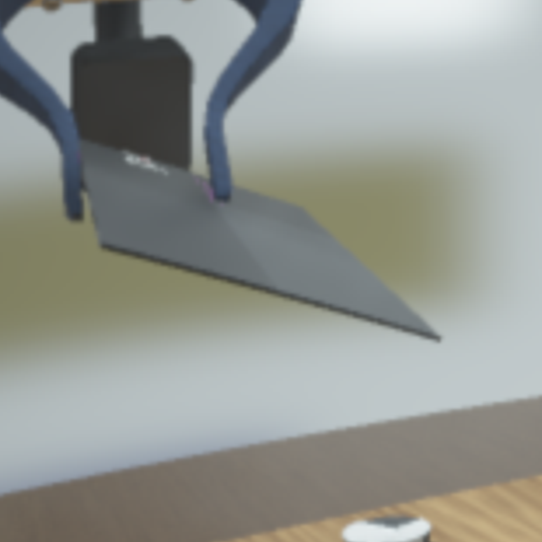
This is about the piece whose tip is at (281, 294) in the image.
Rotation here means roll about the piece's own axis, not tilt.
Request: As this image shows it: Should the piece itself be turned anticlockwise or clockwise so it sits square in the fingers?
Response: anticlockwise

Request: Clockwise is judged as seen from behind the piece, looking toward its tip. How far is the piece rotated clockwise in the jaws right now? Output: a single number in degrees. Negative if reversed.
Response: -22

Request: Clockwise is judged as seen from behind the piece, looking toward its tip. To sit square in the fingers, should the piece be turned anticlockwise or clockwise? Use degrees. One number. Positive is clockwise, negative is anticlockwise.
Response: 22

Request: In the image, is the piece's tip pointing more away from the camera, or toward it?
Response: toward
